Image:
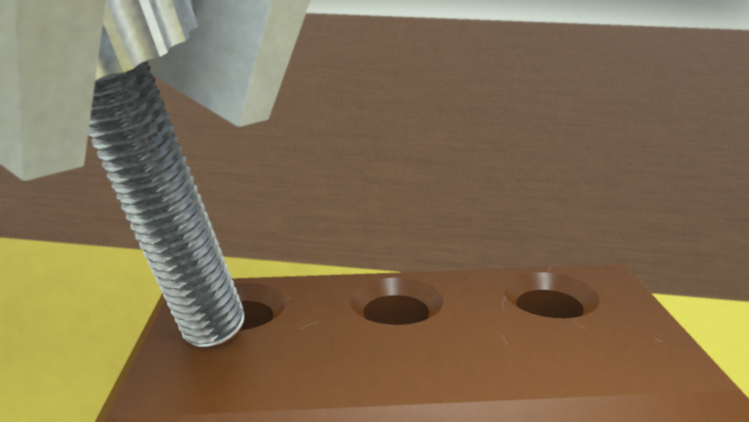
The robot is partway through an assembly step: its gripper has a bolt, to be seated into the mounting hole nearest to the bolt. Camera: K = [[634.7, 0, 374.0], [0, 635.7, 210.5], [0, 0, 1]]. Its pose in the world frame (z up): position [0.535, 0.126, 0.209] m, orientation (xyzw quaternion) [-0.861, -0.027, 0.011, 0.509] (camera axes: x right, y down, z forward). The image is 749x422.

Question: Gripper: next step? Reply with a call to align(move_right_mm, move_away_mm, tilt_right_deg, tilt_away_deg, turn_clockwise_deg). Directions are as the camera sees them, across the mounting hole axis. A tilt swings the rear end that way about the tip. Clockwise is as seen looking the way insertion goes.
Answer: align(3.2, 6.0, 12, 11, 0)
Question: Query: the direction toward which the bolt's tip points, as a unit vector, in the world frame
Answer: [0.15, 0.13, -0.98]
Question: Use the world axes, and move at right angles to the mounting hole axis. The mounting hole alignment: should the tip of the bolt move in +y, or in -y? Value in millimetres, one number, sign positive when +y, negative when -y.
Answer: 6.7
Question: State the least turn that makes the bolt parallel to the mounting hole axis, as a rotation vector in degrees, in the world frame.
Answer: [-14, 7, -1]
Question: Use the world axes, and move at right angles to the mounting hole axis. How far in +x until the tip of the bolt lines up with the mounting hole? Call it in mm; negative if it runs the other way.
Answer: 1.1
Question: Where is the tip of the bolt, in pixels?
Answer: (214,325)
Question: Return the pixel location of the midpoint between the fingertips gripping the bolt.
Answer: (81,85)
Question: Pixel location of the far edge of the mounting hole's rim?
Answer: (235,289)
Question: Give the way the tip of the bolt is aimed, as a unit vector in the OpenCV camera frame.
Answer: [0.15, 0.80, 0.58]
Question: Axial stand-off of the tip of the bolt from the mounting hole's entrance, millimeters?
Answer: 1.2 mm
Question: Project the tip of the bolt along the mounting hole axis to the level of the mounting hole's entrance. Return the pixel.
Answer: (215,333)
